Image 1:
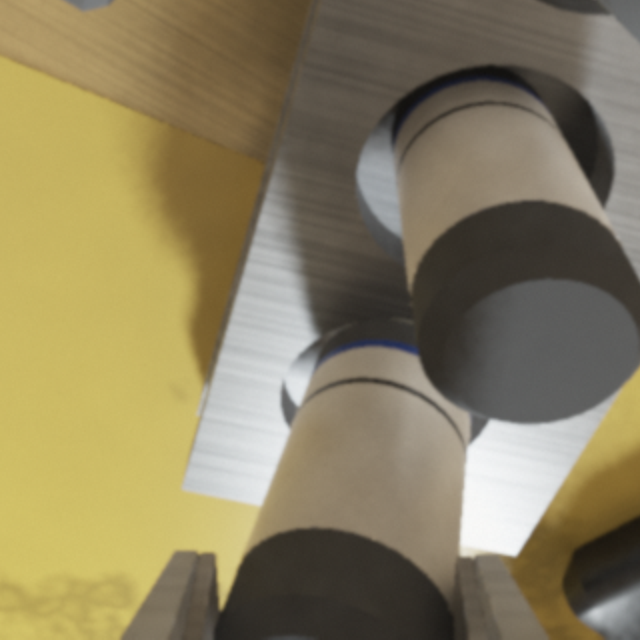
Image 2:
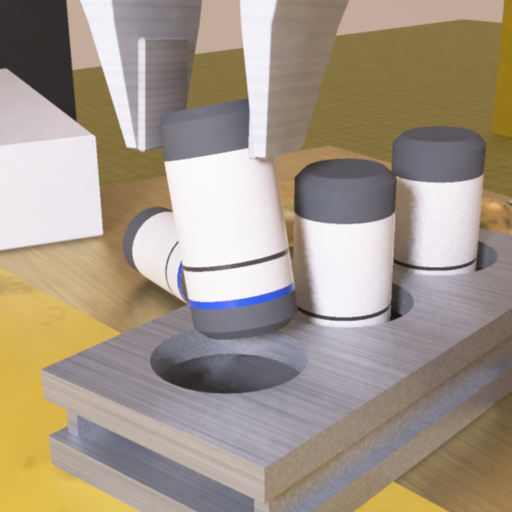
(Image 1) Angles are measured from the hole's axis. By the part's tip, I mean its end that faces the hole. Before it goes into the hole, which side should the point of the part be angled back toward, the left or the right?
It should be angled back toward the left.

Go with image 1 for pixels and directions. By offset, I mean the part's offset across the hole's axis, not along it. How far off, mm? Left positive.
-1.1 mm

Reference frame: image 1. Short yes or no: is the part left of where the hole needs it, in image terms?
No

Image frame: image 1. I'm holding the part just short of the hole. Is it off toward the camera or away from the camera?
It's off toward the camera.

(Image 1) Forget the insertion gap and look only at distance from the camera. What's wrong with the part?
Too close to the camera.

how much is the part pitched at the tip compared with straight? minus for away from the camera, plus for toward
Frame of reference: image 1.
-7.6°

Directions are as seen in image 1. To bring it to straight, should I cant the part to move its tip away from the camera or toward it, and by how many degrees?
Tip toward the camera, 7.6°
